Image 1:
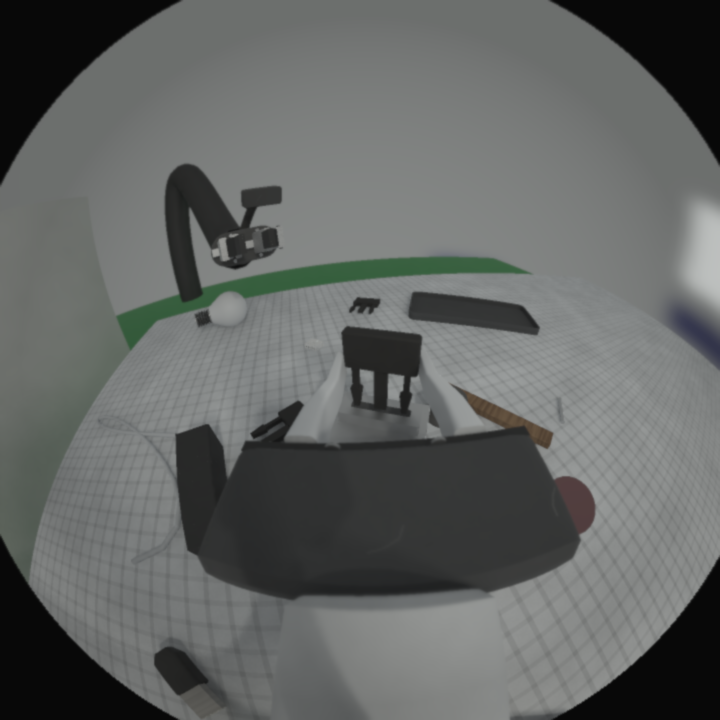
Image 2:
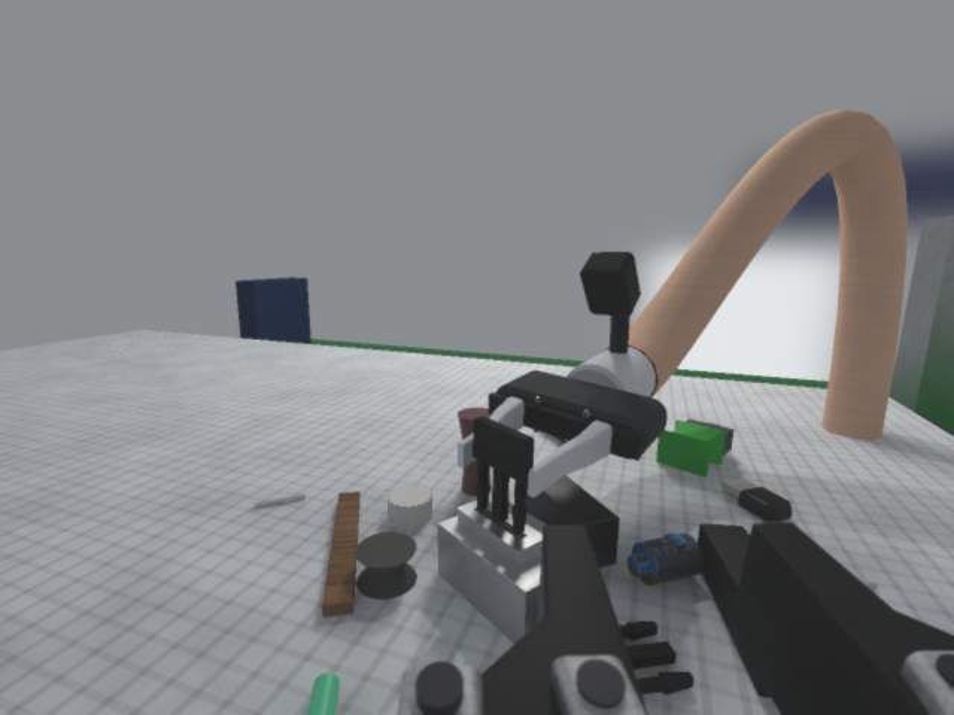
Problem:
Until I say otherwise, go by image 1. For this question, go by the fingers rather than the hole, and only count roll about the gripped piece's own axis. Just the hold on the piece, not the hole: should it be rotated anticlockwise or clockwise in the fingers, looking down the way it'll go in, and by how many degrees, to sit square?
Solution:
Anticlockwise, 15°
